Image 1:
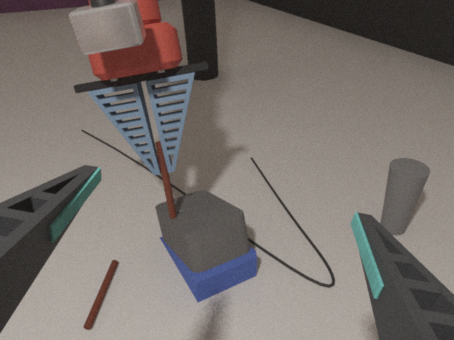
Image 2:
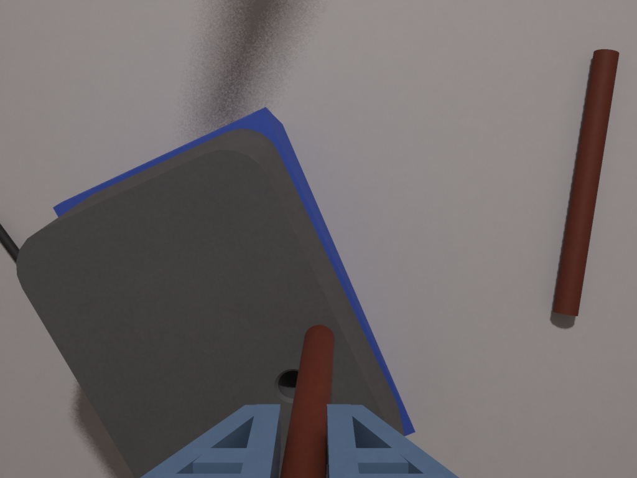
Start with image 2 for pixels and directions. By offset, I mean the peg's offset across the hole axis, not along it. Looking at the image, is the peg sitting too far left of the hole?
No
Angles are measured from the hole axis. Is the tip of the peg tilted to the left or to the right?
The tip is tilted to the right.
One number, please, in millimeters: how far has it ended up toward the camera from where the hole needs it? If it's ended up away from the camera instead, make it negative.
+10.8 mm
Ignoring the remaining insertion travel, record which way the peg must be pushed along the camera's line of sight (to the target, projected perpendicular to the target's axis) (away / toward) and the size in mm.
Away, 10.8 mm
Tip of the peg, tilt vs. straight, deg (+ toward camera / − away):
-1.9°
